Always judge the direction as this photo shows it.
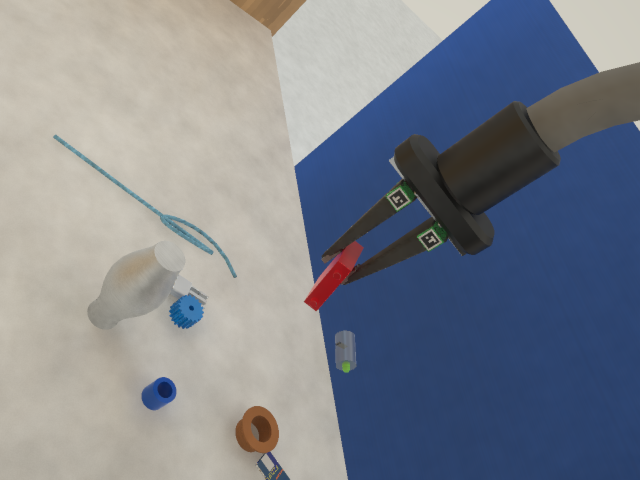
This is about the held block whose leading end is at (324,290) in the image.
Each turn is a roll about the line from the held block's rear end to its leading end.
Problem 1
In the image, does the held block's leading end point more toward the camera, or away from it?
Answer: Toward
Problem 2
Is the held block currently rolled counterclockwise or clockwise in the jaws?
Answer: Counterclockwise
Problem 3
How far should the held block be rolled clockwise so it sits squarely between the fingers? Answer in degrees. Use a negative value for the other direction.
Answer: 14
